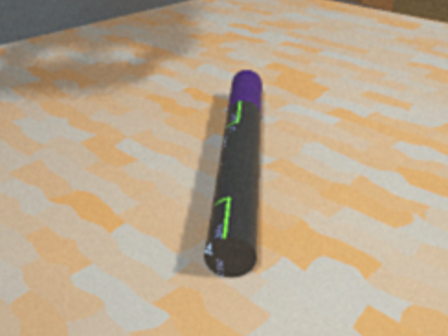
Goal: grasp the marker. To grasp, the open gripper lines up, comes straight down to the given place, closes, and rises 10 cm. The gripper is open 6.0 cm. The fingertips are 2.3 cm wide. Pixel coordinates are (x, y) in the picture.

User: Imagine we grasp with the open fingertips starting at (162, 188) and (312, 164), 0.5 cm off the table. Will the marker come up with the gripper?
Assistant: Yes
